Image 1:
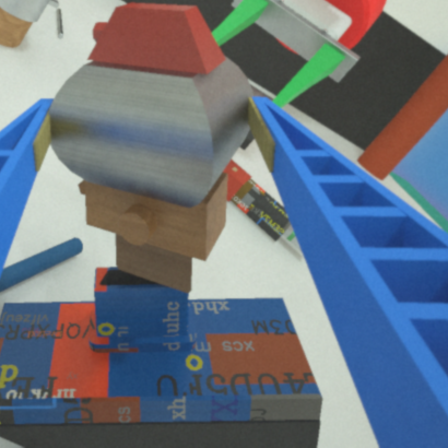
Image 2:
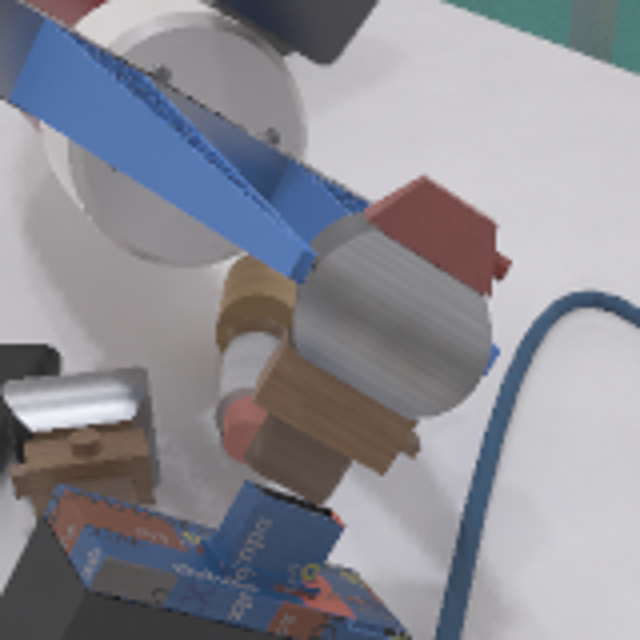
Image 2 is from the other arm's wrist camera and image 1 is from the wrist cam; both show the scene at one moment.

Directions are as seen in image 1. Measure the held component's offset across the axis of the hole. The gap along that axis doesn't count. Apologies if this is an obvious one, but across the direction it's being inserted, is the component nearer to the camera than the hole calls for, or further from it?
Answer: nearer

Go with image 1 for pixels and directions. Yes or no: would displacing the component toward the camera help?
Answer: No

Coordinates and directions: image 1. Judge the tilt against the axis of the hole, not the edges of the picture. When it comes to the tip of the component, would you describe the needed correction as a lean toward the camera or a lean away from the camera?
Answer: Away

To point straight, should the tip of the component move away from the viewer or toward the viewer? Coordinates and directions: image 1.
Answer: away

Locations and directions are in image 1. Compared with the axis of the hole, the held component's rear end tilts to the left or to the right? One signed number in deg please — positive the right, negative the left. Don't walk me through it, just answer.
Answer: 1

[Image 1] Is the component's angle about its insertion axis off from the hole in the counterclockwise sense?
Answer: No.

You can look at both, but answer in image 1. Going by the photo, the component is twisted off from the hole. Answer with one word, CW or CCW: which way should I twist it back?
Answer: CCW

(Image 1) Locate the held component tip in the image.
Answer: [155, 275]

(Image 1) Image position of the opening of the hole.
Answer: [140, 276]

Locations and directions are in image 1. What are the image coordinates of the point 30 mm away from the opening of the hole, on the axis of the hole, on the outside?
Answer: [138, 171]

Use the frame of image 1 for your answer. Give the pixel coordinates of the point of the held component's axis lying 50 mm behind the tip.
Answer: [155, 77]

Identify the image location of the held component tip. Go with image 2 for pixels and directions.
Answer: [284, 483]

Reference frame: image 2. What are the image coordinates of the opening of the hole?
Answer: [297, 502]

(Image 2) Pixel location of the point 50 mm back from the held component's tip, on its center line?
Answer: [415, 271]

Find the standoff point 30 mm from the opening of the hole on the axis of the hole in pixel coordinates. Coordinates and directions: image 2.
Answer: [369, 375]

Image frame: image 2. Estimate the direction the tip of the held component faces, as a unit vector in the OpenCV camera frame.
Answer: [-0.53, 0.78, 0.34]

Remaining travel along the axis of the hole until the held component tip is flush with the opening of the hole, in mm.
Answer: 2 mm

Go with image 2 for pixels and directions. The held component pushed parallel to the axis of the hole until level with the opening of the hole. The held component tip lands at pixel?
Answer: [279, 493]

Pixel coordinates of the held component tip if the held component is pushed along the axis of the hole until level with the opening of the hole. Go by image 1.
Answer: [155, 282]
